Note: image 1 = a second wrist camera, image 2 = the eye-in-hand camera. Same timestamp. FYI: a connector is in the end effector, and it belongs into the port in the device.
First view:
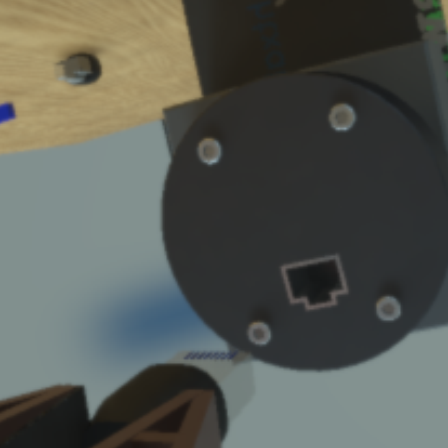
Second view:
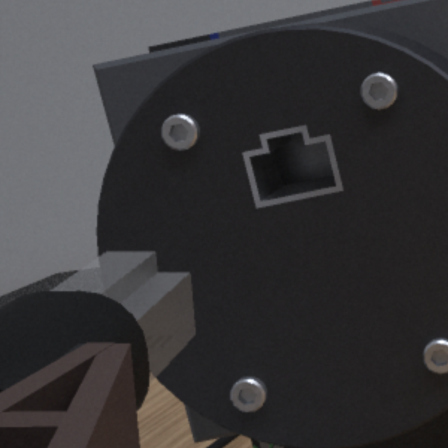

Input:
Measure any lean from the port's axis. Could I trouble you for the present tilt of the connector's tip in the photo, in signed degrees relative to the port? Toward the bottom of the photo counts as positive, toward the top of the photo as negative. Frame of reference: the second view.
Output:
-3.1°
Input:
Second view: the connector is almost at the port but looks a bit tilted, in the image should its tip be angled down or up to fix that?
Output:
its tip should be angled down.
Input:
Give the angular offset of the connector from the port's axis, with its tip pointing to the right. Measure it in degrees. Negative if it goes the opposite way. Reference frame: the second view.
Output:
0.7
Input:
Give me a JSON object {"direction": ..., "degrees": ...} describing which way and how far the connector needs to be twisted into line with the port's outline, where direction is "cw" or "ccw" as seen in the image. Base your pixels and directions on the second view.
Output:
{"direction": "ccw", "degrees": 10.9}
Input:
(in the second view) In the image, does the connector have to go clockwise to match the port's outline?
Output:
No.
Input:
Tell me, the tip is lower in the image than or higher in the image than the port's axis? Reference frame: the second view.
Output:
lower
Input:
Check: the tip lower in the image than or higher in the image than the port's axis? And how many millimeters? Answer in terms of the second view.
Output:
lower, 3.3 mm
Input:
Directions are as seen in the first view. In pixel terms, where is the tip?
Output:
(218, 371)
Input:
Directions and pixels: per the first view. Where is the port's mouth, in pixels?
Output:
(314, 279)
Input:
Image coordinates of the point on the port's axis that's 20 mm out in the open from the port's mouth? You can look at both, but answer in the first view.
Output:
(290, 305)
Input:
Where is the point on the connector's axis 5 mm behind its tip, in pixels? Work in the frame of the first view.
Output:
(206, 383)
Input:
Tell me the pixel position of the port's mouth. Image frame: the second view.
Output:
(293, 171)
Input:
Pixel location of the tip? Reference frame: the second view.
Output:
(136, 303)
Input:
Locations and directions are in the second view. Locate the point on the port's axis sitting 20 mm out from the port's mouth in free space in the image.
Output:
(259, 194)
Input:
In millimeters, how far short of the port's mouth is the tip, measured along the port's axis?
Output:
63.8 mm
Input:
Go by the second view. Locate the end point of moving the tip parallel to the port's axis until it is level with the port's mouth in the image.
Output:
(286, 191)
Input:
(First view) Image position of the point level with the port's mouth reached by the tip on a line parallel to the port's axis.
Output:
(318, 265)
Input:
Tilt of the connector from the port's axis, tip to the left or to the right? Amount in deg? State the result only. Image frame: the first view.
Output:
left, 0.7°
